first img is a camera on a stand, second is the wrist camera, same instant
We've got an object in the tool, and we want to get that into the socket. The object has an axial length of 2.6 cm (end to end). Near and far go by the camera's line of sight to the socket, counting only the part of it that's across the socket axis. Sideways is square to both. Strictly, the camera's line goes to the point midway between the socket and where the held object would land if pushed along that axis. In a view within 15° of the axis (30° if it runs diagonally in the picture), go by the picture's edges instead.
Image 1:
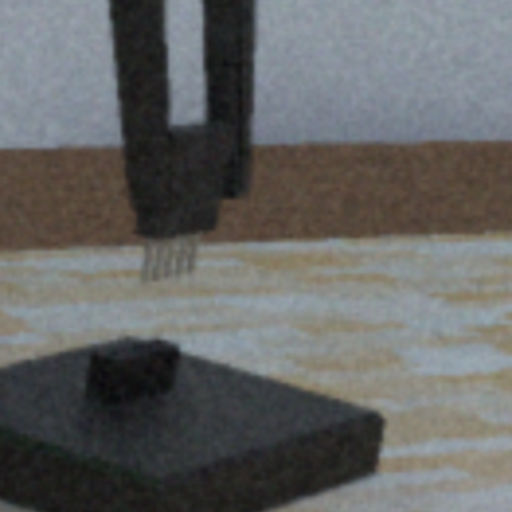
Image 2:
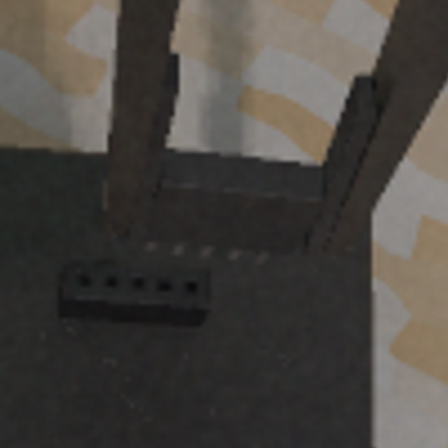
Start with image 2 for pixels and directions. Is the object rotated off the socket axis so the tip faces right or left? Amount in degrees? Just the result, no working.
left, 1 degree

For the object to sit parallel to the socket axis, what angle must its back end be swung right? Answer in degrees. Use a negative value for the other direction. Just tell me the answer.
-1

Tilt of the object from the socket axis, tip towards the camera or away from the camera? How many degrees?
away, 2 degrees
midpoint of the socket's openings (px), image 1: (136, 348)
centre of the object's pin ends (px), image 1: (166, 278)
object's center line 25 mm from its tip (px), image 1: (193, 134)
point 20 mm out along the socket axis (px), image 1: (153, 232)
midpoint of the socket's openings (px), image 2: (138, 282)
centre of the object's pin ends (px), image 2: (204, 253)
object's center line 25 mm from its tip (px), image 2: (242, 178)
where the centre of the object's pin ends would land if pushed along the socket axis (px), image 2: (189, 284)
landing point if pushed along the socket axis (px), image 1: (157, 342)
